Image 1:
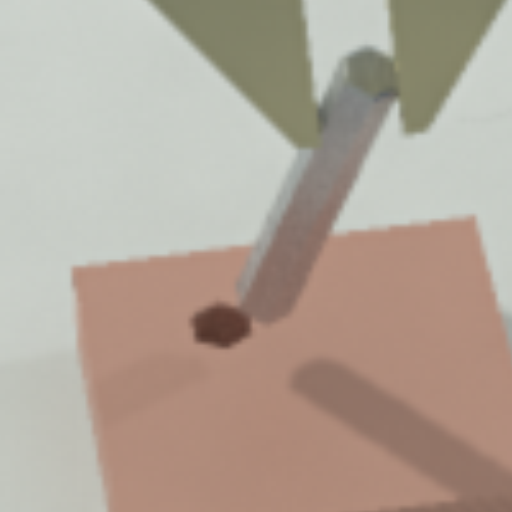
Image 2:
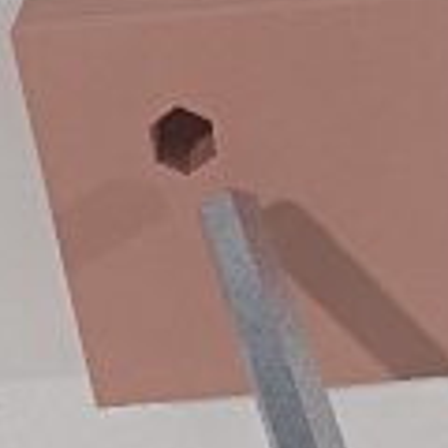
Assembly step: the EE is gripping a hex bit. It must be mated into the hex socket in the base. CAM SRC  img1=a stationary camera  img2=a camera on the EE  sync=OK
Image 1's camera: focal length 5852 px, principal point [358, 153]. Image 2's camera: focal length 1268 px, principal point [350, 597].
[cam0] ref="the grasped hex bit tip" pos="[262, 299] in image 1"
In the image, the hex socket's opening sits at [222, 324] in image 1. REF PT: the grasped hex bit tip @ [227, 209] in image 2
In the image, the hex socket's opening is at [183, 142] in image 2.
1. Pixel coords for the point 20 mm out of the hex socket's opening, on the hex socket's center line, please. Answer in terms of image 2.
[177, 223]
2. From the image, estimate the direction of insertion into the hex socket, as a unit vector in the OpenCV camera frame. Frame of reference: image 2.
[-0.07, -0.66, 0.75]
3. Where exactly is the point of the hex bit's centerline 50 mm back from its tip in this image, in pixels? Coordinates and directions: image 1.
[365, 84]
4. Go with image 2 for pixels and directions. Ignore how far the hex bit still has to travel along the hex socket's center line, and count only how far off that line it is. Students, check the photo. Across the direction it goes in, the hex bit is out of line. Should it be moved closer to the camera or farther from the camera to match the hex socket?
Closer
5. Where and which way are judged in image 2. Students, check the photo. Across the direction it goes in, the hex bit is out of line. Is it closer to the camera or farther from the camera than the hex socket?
Farther
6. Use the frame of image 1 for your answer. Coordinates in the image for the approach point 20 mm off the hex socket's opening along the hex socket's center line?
[215, 195]
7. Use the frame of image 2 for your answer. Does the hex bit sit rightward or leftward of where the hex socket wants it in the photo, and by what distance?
Rightward, 5 mm
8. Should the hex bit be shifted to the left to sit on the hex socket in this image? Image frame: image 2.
Yes
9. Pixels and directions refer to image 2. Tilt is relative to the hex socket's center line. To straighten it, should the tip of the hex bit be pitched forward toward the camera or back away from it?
The tip should be pitched back away from the camera.
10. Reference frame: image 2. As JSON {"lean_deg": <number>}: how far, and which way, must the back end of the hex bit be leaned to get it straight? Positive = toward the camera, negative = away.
{"lean_deg": 18}
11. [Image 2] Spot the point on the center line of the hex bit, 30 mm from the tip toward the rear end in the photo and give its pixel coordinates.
[302, 432]
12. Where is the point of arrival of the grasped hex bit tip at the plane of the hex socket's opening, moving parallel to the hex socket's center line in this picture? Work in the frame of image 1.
[264, 347]
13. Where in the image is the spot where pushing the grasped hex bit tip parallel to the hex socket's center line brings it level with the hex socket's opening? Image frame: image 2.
[227, 180]
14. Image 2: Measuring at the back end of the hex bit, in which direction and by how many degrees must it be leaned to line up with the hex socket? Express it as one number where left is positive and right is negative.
+15°
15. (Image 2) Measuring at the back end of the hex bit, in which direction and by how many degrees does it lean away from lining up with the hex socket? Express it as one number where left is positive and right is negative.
-15°
